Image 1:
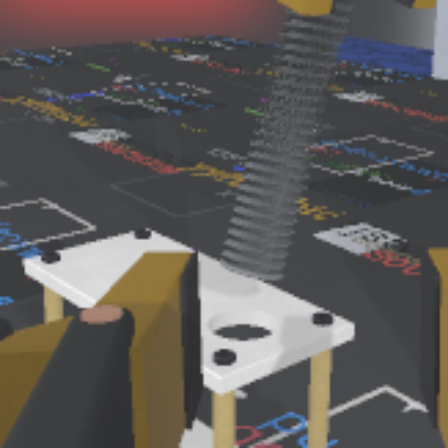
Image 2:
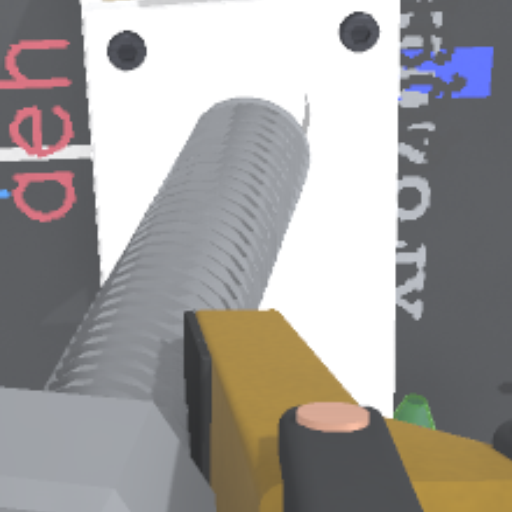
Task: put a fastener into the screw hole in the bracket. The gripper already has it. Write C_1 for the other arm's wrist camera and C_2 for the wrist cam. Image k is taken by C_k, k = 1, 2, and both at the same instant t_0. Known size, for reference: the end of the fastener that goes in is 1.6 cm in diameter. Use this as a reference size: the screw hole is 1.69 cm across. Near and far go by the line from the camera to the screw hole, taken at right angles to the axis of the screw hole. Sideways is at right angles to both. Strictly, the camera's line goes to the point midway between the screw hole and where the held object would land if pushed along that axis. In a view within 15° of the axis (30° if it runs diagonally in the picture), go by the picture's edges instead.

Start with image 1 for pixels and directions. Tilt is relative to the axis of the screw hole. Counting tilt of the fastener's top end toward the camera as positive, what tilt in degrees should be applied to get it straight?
11°
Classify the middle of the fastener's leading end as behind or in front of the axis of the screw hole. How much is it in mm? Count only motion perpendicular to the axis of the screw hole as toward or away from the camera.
0 mm
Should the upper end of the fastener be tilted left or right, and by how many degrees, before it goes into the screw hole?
Left, 13 degrees
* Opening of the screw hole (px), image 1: (243,324)
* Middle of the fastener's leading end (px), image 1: (250,271)
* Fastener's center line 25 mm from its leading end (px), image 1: (276,169)
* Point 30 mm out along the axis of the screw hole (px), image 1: (244,205)
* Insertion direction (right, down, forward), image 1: [-0.03, 0.95, 0.30]
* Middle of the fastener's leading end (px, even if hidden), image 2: (250,152)
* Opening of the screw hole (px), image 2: (247,119)
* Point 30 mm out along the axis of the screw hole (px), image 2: (278,213)
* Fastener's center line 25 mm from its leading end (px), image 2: (210,236)
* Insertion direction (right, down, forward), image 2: [0.01, -0.42, 0.91]
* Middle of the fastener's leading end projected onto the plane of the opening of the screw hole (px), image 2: (237,113)
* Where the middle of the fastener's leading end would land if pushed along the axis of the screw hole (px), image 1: (249,324)
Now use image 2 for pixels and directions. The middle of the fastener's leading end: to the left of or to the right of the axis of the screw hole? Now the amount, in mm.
1 mm left
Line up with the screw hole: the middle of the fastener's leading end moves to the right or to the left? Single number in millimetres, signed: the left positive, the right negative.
-1
